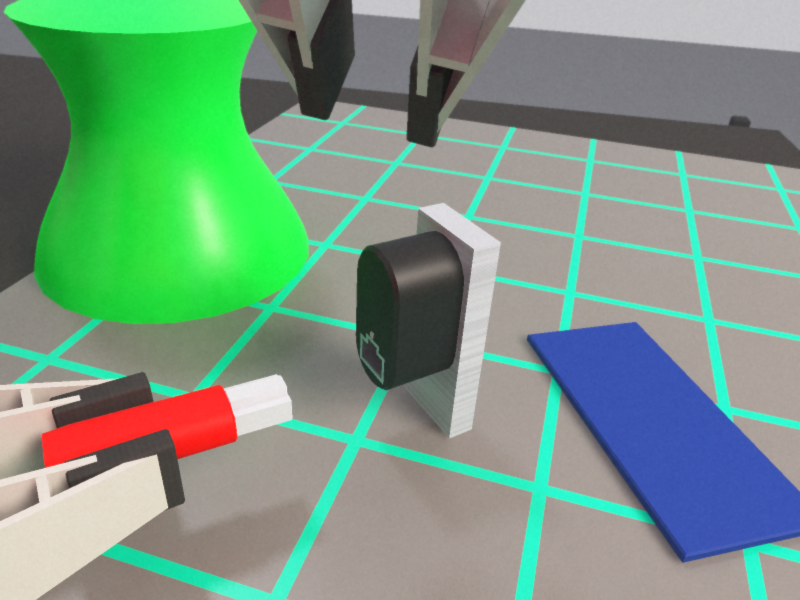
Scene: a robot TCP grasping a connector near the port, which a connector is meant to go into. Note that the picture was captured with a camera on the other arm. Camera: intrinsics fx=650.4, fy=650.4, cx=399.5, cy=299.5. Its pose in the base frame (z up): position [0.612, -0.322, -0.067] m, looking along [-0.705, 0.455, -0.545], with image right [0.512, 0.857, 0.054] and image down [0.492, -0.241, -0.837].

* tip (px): [284, 396]
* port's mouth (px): [371, 358]
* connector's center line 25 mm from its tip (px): [189, 423]
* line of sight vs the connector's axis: 78°
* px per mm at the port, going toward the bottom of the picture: 3.4
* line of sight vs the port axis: 67°
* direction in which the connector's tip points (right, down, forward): [0.89, -0.21, 0.41]
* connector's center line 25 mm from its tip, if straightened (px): [191, 427]
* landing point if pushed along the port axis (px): [378, 365]
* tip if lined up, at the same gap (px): [279, 388]
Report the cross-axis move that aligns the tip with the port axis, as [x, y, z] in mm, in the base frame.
[-3.8, 0.0, 0.0]
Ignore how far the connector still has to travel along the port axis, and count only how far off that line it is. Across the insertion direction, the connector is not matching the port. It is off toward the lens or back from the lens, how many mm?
Toward the lens, 2.8 mm.
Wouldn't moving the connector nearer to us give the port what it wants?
No
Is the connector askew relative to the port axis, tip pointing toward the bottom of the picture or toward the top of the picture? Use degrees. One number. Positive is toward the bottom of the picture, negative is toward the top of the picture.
2
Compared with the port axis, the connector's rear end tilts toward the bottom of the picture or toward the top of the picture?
up
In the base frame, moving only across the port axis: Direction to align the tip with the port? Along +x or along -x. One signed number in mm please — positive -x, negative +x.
3.8
